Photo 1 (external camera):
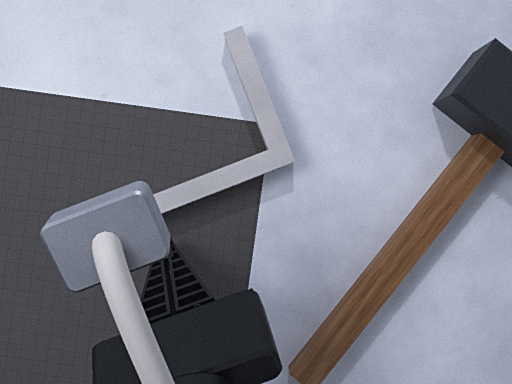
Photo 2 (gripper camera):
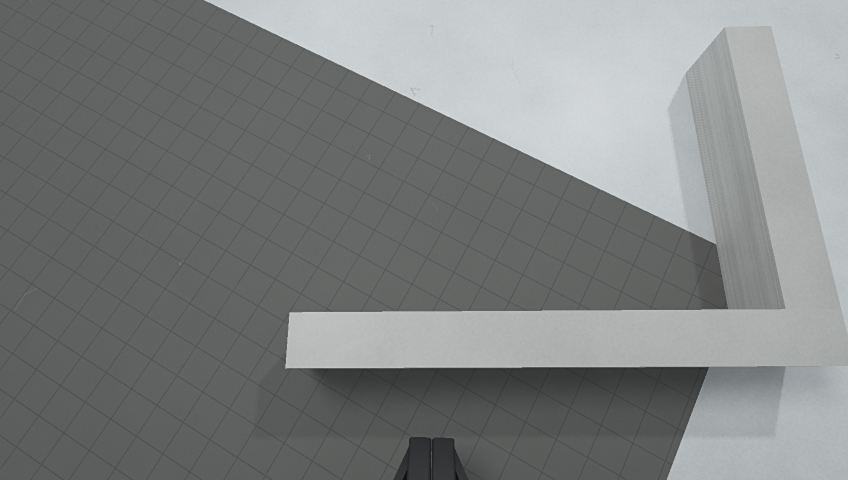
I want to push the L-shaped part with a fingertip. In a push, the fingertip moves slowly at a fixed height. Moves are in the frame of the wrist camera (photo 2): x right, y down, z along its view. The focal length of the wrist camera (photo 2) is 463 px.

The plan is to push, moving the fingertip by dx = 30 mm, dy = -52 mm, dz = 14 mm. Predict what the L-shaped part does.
It slides, and turns clockwise by about 20° (seen from above).

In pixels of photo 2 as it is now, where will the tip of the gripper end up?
[531, 258]

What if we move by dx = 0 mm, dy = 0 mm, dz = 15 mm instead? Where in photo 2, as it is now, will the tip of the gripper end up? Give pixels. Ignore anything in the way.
[430, 431]

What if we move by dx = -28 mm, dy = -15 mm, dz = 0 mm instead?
[326, 398]
